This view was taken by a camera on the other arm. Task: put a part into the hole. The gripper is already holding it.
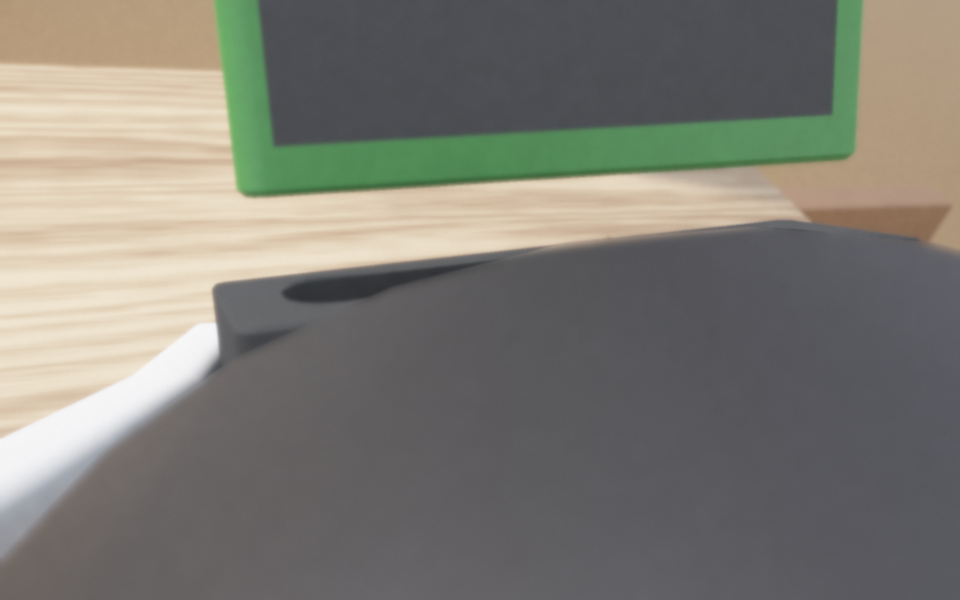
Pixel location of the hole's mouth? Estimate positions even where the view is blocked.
(585, 259)

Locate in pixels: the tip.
(556, 175)

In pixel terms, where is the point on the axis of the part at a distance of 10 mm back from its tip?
(553, 82)

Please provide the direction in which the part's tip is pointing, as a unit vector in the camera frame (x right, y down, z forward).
[0.05, 0.97, 0.23]

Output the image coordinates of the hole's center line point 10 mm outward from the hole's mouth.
(584, 174)

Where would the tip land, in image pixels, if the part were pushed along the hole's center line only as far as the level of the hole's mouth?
(558, 269)

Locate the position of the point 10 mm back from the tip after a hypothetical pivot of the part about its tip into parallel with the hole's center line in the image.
(554, 82)

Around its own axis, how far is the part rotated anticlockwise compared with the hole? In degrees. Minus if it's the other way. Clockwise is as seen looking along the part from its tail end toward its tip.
-15

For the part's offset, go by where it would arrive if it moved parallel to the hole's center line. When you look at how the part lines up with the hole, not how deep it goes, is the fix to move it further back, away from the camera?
Yes

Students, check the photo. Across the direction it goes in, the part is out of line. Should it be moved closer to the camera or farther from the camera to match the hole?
Farther

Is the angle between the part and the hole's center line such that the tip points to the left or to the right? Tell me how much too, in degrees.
Right, 1°

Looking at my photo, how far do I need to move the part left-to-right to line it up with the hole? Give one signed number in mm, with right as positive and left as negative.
+3.2 mm
